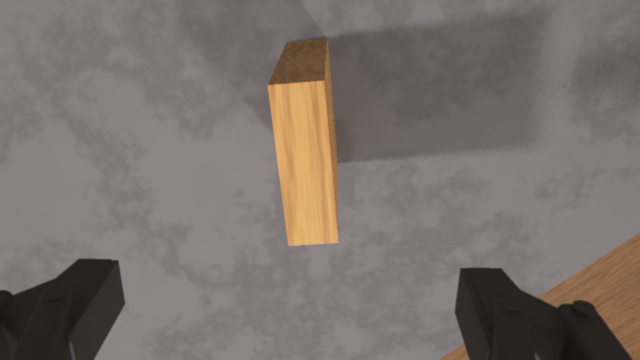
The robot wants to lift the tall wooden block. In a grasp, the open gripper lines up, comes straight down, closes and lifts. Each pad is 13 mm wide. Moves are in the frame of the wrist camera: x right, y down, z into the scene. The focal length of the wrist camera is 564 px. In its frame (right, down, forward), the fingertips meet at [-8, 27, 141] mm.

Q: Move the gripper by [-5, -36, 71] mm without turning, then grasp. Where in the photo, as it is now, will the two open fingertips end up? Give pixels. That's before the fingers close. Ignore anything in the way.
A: [175, 151] and [398, 155]

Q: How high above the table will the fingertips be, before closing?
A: 56 mm

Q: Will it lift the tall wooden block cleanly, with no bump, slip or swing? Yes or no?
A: Yes
